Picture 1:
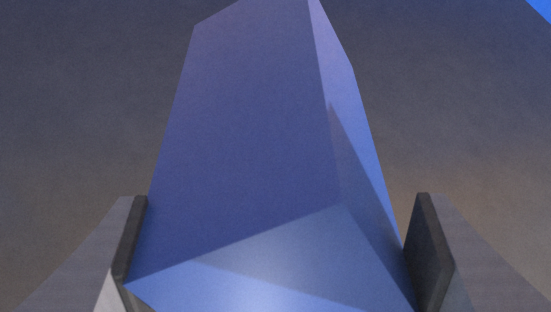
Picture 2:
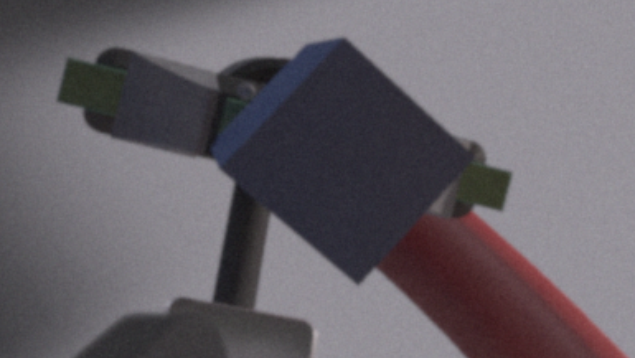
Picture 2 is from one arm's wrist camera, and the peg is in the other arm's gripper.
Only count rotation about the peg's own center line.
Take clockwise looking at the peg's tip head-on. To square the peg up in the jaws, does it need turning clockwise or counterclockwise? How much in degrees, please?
Counterclockwise, 28°
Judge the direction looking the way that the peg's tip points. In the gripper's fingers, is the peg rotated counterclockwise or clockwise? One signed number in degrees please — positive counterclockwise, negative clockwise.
28
